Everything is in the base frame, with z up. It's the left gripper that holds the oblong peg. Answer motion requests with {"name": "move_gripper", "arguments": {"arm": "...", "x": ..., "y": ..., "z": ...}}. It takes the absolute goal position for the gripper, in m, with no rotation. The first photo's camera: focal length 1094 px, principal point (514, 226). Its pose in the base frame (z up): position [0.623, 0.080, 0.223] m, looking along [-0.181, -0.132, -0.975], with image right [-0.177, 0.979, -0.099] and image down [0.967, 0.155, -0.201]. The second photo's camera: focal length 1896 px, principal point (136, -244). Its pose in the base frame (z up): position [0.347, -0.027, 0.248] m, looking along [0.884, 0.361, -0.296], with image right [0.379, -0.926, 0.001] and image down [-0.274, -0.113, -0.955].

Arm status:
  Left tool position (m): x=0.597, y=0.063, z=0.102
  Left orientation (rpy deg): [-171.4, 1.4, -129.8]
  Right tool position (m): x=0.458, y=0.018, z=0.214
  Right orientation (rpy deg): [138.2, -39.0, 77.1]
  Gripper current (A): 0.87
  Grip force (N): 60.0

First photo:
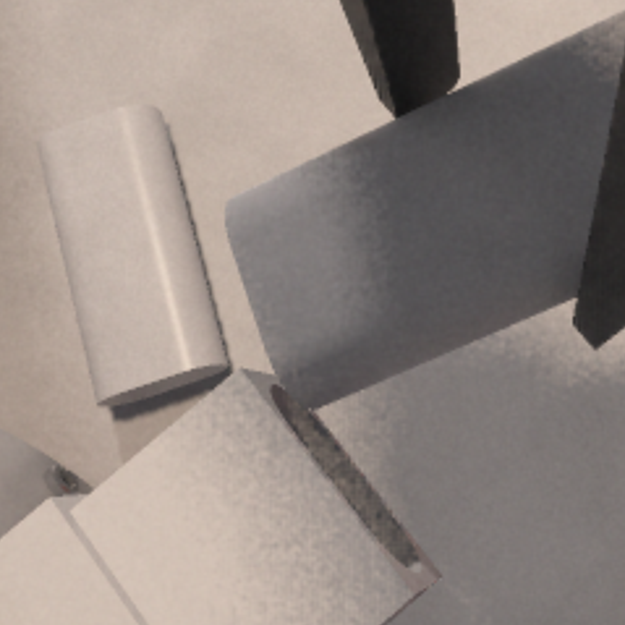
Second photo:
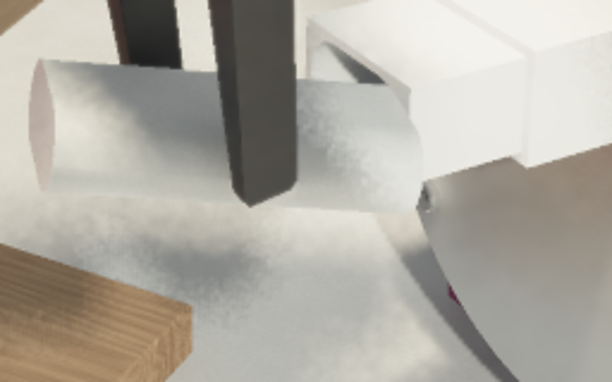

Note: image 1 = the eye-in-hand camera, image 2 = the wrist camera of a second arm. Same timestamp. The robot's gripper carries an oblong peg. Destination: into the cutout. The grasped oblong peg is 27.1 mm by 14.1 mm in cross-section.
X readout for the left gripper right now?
0.597 m
